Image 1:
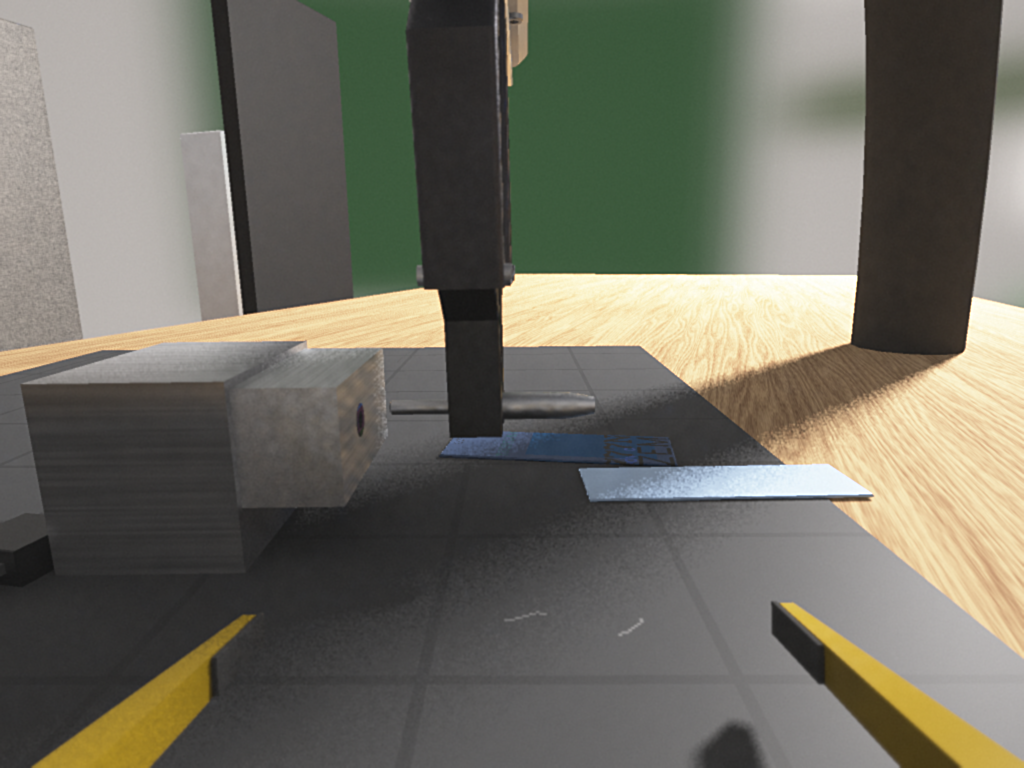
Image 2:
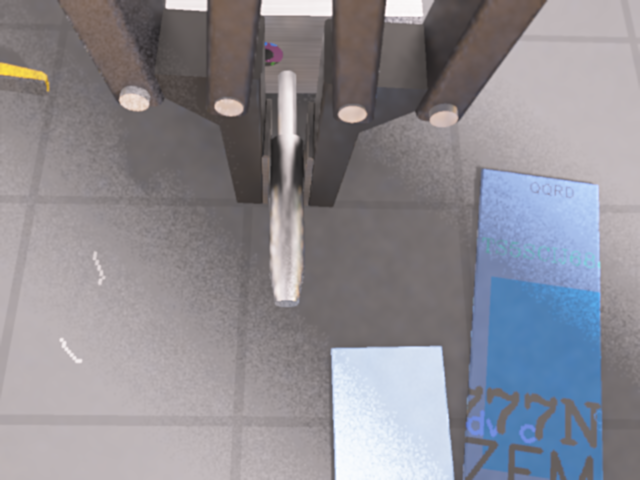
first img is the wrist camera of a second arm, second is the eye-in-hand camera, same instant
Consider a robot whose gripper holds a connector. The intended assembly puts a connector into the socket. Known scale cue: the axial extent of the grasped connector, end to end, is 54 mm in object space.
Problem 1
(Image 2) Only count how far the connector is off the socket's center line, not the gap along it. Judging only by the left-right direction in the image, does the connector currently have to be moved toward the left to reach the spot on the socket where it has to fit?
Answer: Yes
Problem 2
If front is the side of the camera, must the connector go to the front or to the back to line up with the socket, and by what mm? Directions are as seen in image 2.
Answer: To the back, 2.0 mm.
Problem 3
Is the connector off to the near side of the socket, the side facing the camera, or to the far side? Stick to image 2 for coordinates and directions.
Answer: near
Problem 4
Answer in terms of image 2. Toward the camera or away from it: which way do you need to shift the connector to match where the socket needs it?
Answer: Away
